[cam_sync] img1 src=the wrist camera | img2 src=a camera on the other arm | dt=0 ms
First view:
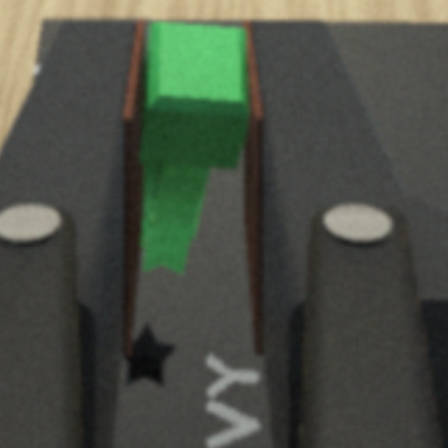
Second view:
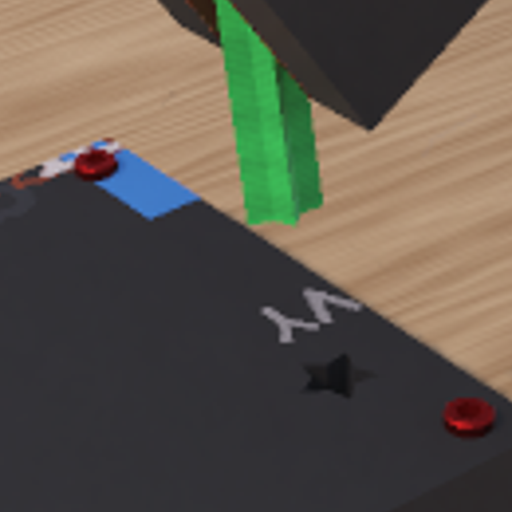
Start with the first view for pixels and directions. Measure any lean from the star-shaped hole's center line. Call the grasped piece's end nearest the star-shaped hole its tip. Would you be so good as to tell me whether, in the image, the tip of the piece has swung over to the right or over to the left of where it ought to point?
It has swung 7.1° over to the left.
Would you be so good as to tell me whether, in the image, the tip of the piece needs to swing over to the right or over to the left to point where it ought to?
It needs to swing 7.1° over to the right.
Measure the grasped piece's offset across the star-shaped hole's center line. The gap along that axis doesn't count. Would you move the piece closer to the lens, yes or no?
Yes
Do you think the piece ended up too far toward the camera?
No
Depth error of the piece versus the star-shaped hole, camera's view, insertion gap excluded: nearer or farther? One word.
farther
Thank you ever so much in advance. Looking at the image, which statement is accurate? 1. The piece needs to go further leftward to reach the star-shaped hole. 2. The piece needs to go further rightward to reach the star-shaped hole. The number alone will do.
1
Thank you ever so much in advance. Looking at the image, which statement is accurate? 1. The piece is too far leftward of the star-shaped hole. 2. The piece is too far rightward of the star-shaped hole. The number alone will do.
2
